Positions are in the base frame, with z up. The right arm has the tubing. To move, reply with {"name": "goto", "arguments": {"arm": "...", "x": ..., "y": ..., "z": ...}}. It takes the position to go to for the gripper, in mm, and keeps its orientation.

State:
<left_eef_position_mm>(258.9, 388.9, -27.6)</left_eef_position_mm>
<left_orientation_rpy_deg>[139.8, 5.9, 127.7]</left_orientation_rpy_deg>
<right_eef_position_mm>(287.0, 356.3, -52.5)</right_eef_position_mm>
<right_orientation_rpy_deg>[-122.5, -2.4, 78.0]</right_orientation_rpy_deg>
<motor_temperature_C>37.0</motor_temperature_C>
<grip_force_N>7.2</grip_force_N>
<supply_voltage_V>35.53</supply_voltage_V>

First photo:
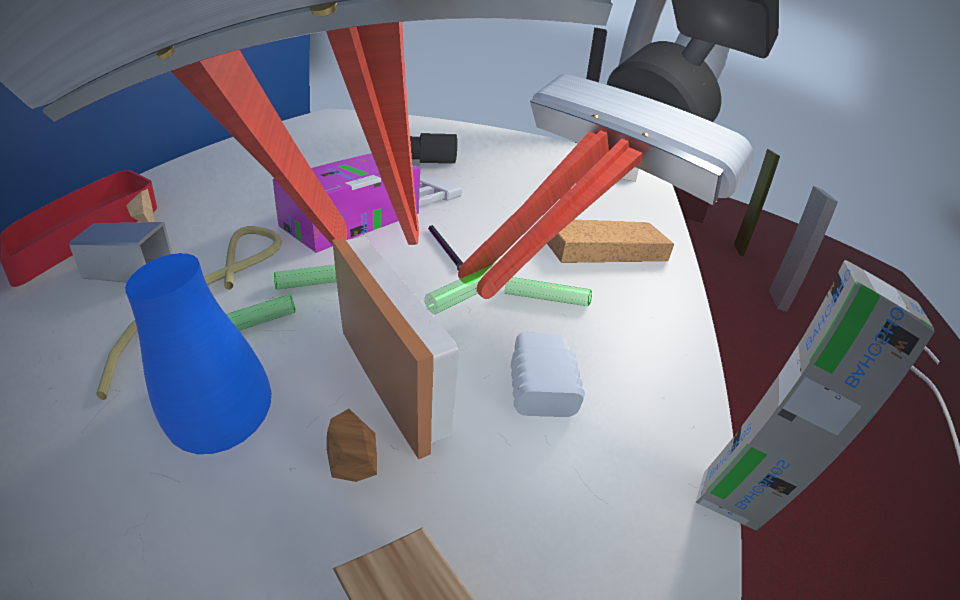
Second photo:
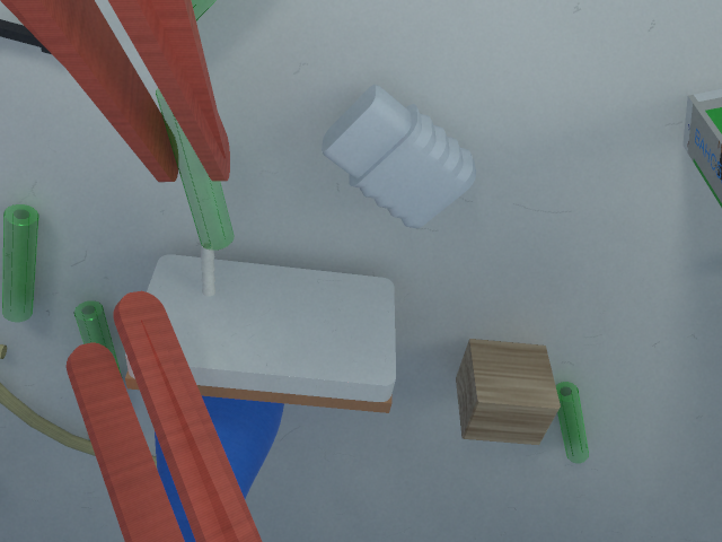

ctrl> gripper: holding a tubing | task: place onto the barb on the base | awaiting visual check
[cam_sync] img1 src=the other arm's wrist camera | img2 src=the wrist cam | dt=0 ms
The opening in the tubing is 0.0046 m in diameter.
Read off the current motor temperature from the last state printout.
37.0 C

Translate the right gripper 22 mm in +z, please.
{"name": "goto", "arguments": {"arm": "right", "x": 287.0, "y": 356.3, "z": -30.5}}
